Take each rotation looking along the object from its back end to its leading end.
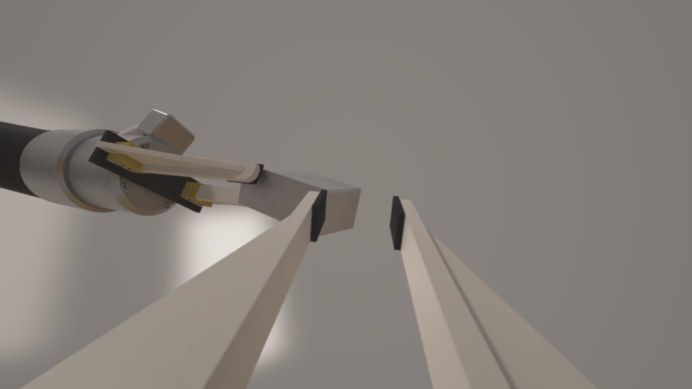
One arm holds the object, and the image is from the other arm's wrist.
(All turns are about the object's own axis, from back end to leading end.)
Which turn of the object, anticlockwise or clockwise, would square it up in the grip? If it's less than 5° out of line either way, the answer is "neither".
Anticlockwise
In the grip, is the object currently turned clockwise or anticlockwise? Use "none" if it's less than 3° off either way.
Clockwise
